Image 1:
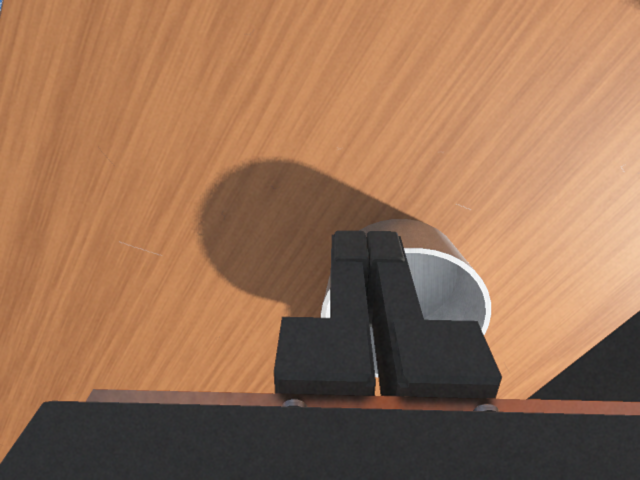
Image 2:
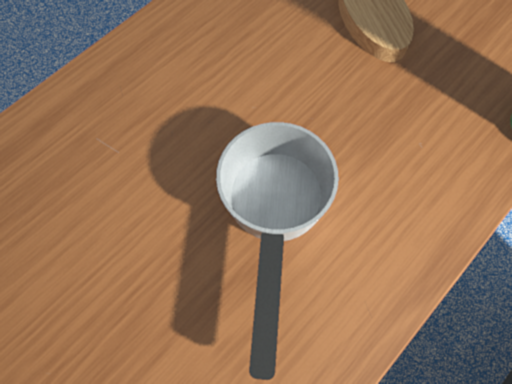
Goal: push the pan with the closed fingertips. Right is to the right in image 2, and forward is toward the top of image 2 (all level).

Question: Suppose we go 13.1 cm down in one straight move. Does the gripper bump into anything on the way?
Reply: No
